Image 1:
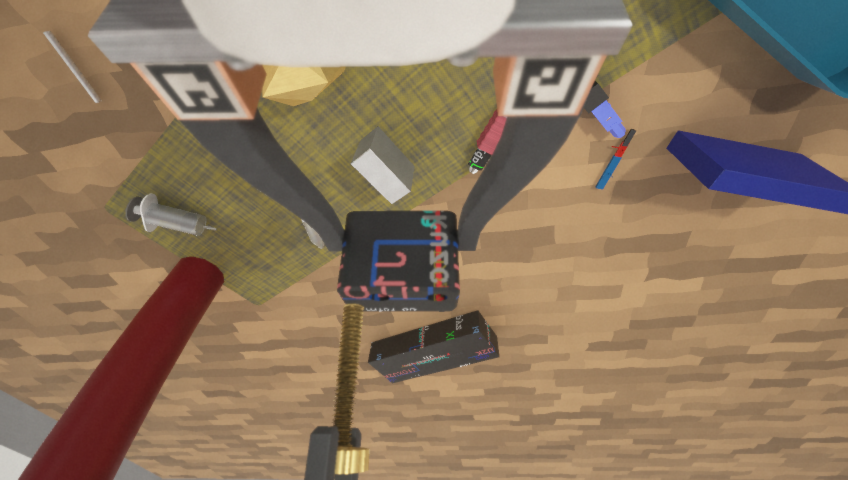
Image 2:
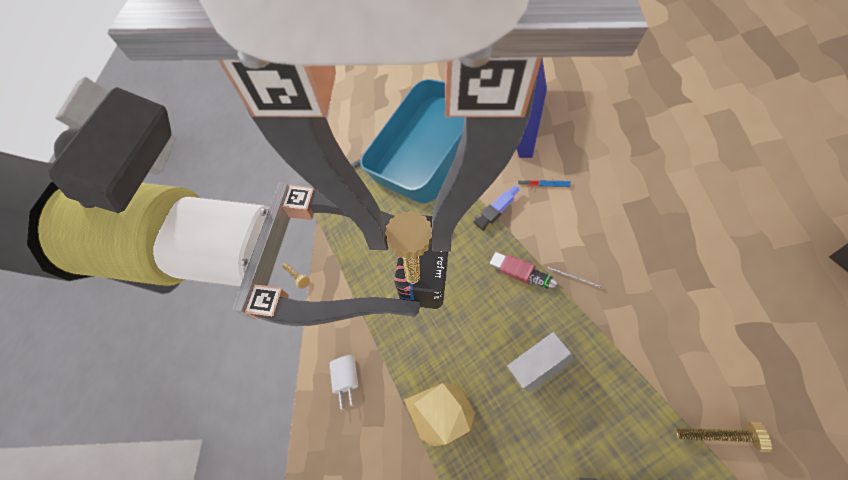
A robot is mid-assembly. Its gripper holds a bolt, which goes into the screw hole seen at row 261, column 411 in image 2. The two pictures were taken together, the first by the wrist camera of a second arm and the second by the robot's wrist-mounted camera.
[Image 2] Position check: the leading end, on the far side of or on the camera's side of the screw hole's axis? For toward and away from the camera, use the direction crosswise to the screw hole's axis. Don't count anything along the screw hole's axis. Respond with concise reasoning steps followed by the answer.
Image 2: leading end at (412, 276), screw hole at (411, 261)
Image 1: leading end at (353, 306), screw hole at (379, 297)
Let g be the gap along the axis, d the offset away from image 2's camera, and s the offset to the right in image 2
s ≈ -0.9 mm
In image 2 it looks -8.2 mm out along the axis: 0.39 g + 0.92 d + 0.01 s = -8.2
In image 1 it looks 3.8 mm out along the axis: 0.95 g - 0.14 d + 0.29 s = 3.8
Solving: g = 2.8 mm, d = -10.1 mm
=> camera's side

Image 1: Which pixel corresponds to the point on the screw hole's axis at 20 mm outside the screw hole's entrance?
(375, 351)

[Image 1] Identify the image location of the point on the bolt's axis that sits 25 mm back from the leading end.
(347, 375)

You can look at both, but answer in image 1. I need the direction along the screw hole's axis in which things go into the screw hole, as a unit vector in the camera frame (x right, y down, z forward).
[0.01, -0.87, 0.49]

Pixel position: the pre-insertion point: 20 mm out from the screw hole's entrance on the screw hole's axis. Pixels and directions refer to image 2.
(409, 246)

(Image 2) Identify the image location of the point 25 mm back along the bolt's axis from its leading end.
(411, 258)

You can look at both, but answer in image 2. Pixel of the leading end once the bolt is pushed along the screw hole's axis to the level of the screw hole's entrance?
(412, 278)

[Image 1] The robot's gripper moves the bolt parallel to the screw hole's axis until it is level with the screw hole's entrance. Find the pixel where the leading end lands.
(354, 299)
